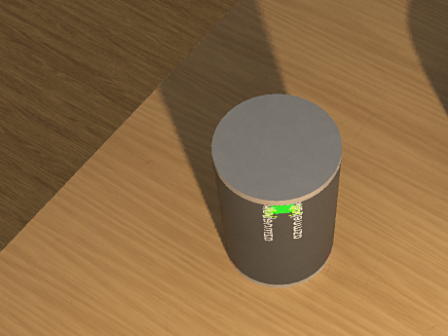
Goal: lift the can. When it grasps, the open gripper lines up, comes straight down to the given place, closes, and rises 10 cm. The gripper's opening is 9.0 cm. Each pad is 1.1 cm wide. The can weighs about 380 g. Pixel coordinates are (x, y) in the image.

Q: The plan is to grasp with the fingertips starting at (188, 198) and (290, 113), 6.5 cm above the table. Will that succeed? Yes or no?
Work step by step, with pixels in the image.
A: Way in: clear.
The fingers overlap it by 4.5 cm from their tips.
They meet a corner or a slope.
That's too steep for friction to hold.
Answer: No
